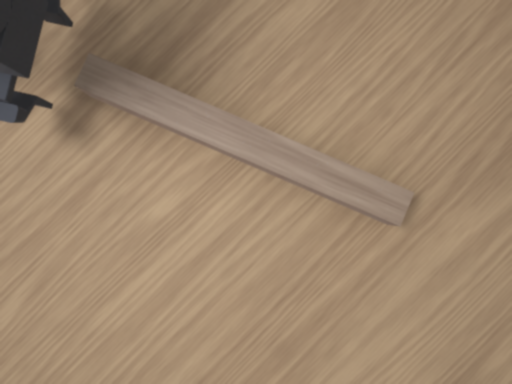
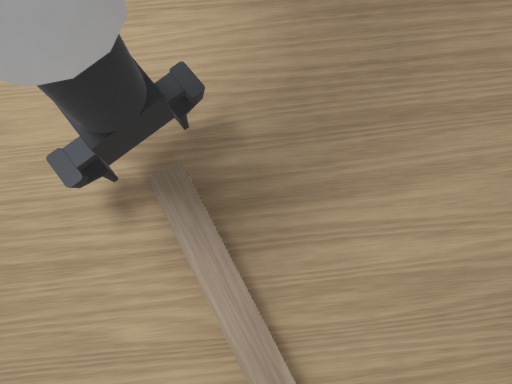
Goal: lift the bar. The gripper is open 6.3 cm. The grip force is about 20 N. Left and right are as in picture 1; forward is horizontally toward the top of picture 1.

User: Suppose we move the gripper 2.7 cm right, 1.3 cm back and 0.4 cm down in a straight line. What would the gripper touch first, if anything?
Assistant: Nothing
